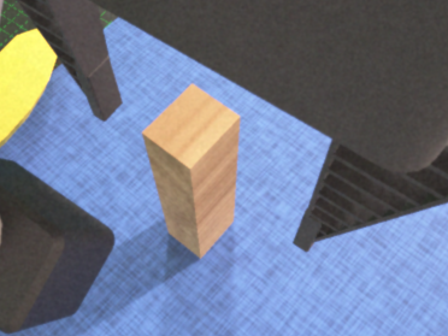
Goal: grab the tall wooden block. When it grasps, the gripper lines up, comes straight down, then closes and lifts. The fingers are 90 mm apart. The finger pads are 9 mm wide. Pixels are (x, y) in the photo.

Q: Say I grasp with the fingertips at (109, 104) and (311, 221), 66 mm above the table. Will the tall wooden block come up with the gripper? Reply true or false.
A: true
